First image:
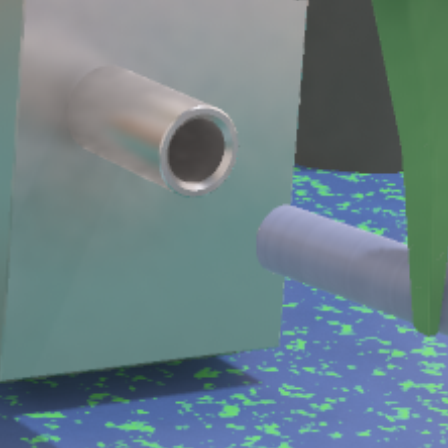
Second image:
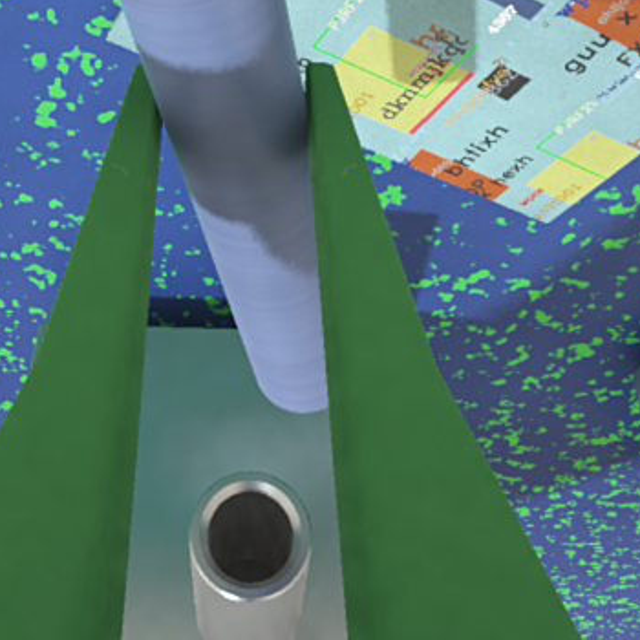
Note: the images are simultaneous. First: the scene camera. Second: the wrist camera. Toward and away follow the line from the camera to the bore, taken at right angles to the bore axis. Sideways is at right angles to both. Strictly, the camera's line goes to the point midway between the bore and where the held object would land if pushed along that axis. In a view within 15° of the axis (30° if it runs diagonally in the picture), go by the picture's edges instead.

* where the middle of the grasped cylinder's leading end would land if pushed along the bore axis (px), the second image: [293, 491]
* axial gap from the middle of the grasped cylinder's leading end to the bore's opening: 0.0425 m
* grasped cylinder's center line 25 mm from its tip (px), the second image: [279, 269]
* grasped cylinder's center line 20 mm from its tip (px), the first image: [342, 260]
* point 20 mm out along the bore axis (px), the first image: [248, 174]
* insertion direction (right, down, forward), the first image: [-0.53, -0.19, 0.82]
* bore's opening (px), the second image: [250, 532]
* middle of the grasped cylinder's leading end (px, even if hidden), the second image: [307, 370]
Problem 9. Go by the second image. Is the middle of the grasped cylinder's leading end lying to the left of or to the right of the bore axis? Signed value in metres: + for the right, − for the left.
0.0069
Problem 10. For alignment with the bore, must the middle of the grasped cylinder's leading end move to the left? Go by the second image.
yes
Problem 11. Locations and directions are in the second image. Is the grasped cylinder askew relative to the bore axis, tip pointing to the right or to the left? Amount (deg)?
11° right
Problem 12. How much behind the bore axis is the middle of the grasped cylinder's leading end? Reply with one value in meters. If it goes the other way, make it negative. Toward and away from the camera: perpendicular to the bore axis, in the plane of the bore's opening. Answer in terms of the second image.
0.0076
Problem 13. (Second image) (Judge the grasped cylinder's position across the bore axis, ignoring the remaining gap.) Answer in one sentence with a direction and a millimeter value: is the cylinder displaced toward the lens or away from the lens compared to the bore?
It is displaced 7.6 mm away from the lens.
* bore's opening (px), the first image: [199, 152]
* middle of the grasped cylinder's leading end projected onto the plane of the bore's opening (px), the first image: [168, 185]
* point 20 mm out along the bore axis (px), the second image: [252, 484]
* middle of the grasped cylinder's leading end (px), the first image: [273, 236]
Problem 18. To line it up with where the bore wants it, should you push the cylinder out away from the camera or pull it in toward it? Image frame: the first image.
Push out
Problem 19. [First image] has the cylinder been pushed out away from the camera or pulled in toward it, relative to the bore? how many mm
pulled in toward the camera, 3.8 mm
